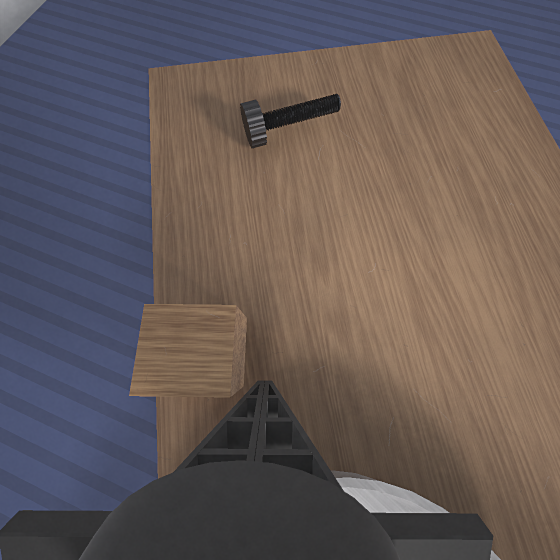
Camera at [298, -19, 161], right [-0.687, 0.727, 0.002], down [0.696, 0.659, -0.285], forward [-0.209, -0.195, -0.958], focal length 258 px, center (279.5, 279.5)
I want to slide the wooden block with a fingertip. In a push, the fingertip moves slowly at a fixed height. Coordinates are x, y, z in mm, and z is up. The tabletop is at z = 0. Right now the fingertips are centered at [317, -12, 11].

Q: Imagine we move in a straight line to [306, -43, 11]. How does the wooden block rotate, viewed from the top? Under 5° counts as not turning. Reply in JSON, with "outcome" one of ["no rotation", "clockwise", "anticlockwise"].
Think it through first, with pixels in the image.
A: The push goes from [264, 392] to [239, 337].
In the image, it goes mostly up.
The center of mass is at [199, 349]. Projected to the push's height, it's at [204, 350].
The push's line passes right of the center of mass.
Pushing up, right of the center of mass, turns it counterclockwise.
Answer: {"outcome": "anticlockwise"}
